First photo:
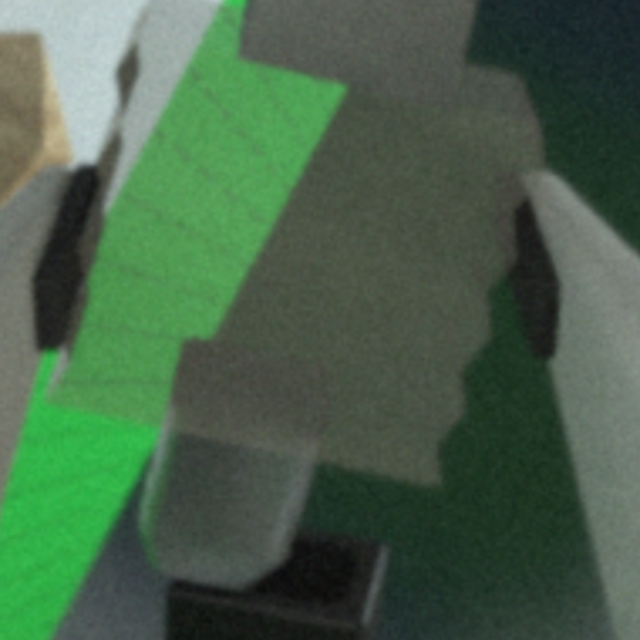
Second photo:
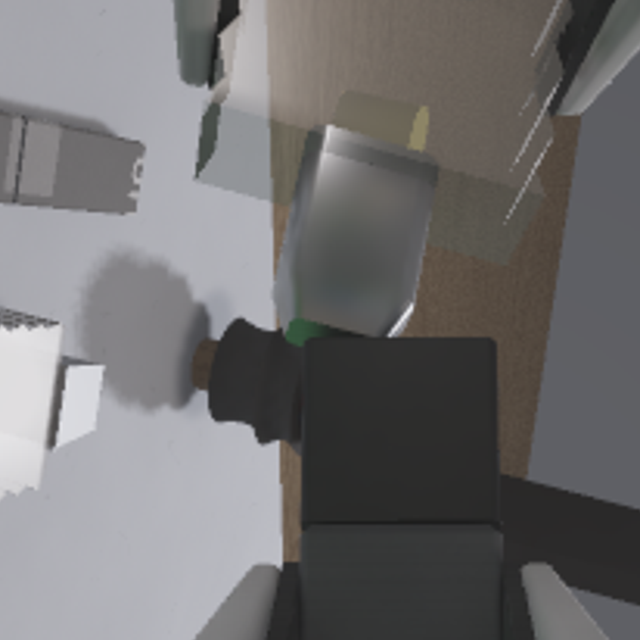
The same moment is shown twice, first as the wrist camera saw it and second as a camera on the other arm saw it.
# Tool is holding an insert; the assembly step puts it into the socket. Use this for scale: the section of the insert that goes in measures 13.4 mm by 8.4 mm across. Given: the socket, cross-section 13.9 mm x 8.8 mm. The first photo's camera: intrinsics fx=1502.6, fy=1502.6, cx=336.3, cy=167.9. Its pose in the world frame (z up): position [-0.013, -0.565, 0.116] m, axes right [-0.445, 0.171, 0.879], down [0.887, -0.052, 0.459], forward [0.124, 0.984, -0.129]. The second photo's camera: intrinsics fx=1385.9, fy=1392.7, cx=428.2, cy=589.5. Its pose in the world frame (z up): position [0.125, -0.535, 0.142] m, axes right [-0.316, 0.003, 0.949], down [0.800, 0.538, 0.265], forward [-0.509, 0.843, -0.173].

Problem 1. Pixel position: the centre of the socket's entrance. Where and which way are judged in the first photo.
(279, 564)

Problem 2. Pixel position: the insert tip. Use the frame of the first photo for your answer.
(204, 563)

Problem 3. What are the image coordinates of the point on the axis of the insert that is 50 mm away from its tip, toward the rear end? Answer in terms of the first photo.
(344, 46)

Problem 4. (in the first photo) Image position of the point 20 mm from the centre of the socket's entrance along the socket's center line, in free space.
(294, 373)

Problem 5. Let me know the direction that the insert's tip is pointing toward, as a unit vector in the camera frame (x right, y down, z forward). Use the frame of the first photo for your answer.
[-0.25, 0.90, 0.35]

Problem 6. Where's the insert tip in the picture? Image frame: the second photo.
(333, 341)

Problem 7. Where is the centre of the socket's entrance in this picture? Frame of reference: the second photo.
(400, 364)

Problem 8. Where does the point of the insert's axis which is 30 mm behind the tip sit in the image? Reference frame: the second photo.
(386, 79)

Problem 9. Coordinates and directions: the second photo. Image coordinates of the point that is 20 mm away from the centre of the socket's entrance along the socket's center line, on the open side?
(399, 180)

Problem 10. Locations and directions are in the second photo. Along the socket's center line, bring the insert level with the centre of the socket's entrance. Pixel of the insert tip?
(333, 350)

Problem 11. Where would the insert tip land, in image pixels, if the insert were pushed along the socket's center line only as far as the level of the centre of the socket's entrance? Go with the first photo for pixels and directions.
(203, 572)

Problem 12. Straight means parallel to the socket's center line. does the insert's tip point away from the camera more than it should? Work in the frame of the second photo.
no

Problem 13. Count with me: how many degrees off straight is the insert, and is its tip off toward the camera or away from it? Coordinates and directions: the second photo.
3 degrees, toward the camera.

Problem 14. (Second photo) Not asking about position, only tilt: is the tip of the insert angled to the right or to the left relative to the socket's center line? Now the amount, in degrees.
Left, 10°

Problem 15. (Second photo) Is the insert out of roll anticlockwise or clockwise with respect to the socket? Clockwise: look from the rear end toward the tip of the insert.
Anticlockwise

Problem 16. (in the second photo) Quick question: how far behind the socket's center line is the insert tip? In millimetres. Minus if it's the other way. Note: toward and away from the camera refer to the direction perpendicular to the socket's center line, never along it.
-2.9

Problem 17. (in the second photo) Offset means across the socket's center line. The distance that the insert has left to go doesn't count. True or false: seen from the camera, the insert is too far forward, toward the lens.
True

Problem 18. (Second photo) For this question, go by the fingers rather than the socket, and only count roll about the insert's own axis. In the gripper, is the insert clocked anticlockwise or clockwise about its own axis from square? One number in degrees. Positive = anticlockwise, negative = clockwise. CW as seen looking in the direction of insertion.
0
